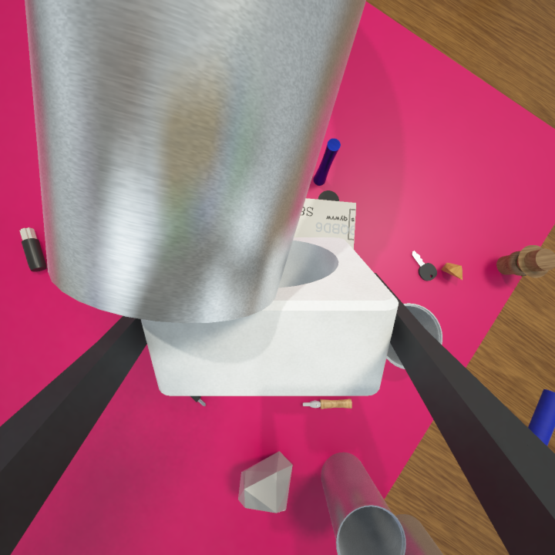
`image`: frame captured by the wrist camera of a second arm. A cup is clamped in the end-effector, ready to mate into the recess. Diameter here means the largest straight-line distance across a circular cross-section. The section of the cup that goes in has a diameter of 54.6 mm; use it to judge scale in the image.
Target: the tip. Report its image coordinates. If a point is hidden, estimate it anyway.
(180, 269)
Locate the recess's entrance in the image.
(268, 257)
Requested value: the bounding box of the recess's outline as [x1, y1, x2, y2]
[197, 239, 338, 287]
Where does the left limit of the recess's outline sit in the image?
(197, 261)
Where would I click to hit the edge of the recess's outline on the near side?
(281, 287)
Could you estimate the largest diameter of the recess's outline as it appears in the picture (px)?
140
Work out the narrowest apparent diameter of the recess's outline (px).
49
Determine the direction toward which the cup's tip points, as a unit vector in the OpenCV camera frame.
[-0.25, 0.92, 0.32]
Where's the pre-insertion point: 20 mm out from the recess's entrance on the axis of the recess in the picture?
(267, 208)
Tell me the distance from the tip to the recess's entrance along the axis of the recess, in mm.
9
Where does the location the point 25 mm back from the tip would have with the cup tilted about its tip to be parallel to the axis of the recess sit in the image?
(164, 171)
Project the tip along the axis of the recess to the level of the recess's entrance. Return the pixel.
(185, 299)
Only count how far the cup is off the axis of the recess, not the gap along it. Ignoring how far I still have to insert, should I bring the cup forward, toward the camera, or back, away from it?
I should bring it back.
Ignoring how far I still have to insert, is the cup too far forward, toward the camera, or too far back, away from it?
It's too far forward.
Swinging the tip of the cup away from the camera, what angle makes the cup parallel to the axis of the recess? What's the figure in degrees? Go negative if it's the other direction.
2
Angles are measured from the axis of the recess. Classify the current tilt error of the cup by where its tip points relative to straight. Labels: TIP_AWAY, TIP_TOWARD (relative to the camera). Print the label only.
TIP_TOWARD
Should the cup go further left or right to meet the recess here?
right
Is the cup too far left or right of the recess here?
left
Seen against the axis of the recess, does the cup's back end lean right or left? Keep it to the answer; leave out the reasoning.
right
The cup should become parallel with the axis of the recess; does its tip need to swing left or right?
right
